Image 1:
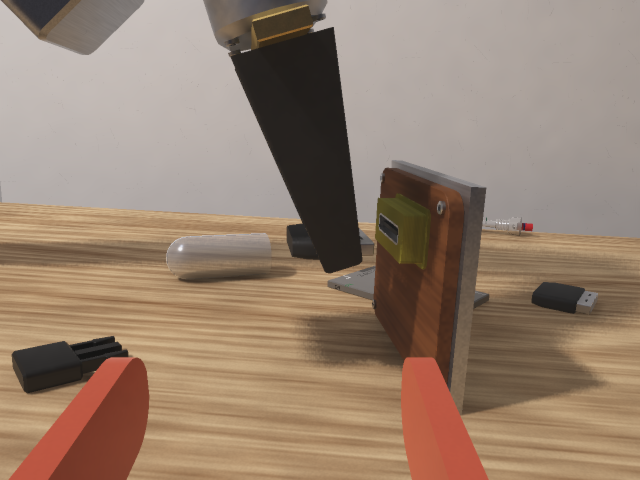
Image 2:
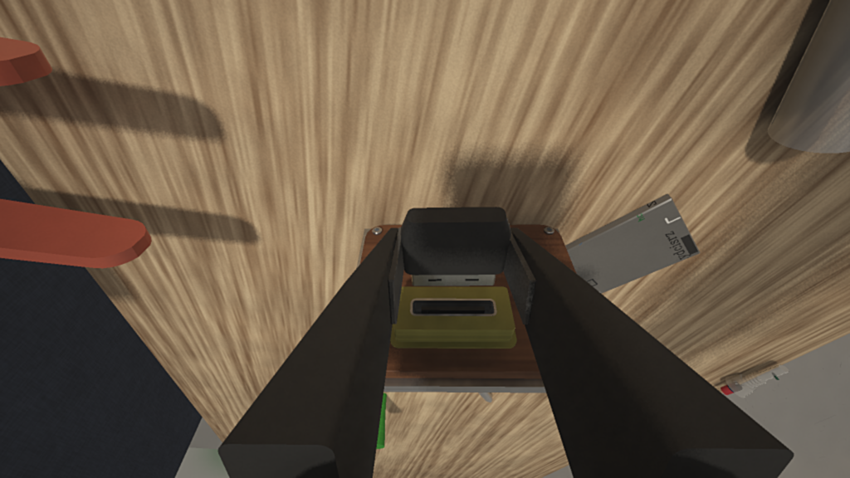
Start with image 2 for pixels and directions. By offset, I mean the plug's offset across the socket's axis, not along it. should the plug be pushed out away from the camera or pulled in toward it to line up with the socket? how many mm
pulled in toward the camera, 5.3 mm
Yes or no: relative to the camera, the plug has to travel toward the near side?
Yes
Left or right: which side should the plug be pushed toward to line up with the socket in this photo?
right
